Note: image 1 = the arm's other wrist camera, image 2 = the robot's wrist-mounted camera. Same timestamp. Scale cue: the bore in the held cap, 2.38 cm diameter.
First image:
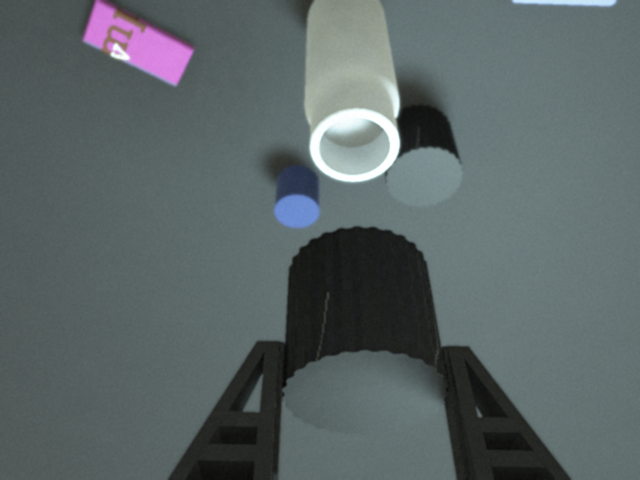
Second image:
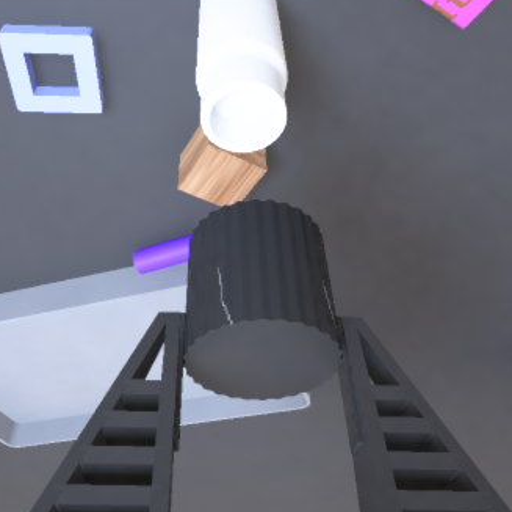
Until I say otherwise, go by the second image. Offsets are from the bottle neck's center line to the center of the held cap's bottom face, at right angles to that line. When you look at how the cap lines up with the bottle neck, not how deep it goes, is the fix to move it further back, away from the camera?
No
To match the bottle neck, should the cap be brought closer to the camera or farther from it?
Closer
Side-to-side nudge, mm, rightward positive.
-1.1 mm
